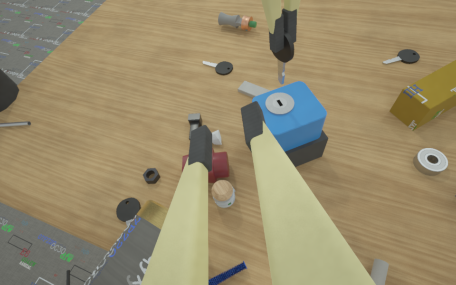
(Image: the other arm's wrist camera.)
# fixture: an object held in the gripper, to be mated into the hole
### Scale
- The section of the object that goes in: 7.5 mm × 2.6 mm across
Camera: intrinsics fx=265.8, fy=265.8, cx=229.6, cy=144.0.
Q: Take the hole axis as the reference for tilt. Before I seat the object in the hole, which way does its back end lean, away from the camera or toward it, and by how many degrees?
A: Away from the camera, by 6 degrees.
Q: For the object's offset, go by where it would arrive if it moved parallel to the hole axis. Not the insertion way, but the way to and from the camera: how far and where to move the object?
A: 4 mm closer to the camera
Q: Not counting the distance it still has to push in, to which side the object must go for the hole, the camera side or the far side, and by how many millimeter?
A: To the camera side, 4 mm.
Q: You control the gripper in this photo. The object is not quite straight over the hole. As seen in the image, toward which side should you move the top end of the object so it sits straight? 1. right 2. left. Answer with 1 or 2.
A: 1
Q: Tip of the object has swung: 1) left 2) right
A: 2
